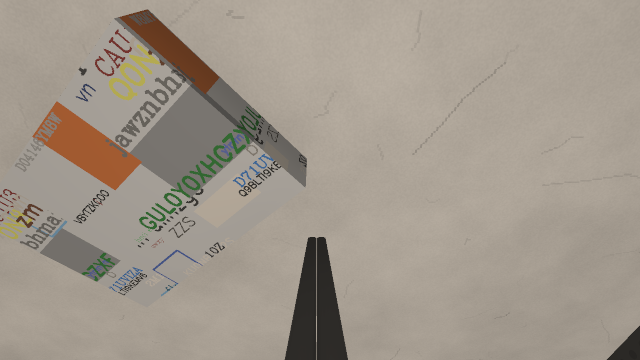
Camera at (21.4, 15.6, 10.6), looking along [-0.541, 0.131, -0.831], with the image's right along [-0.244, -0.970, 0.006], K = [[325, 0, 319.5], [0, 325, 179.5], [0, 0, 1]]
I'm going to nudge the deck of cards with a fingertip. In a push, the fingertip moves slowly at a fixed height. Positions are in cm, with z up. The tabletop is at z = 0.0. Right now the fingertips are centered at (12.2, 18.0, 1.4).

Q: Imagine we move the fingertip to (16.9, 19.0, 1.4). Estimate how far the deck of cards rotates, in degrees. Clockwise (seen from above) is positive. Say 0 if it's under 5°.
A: -22

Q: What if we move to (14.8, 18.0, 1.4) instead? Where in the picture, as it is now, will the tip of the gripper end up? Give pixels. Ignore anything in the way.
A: (298, 200)
